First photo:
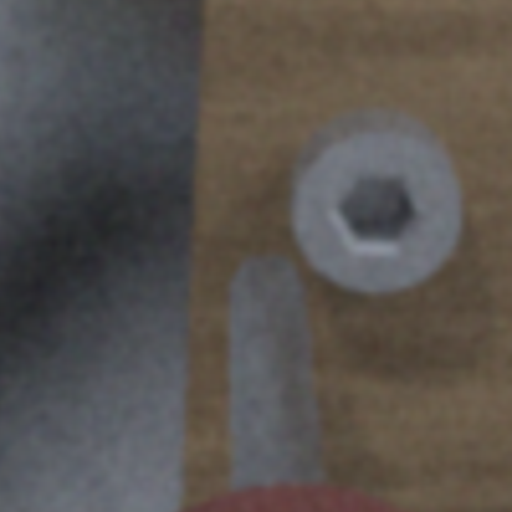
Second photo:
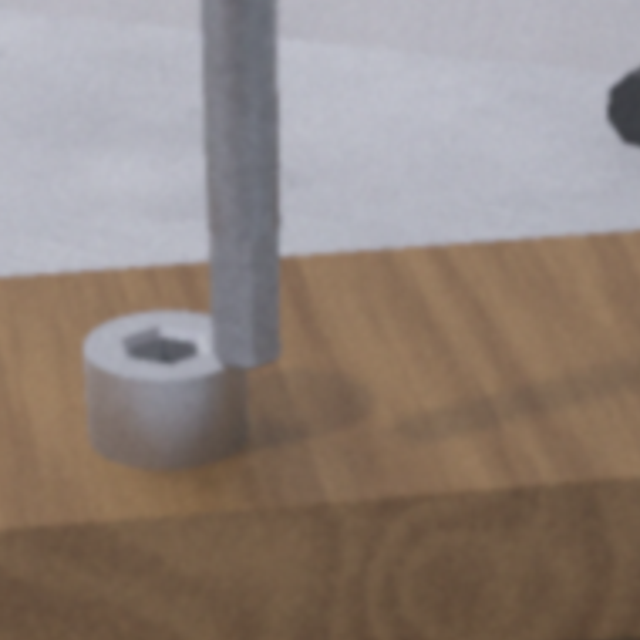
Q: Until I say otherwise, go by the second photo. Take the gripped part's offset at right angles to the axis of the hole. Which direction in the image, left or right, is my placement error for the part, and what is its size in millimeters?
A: Right, 6.0 mm
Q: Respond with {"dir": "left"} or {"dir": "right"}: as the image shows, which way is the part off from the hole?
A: {"dir": "right"}
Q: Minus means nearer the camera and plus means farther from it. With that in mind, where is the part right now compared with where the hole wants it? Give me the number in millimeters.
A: -7.3 mm
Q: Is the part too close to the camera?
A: Yes.
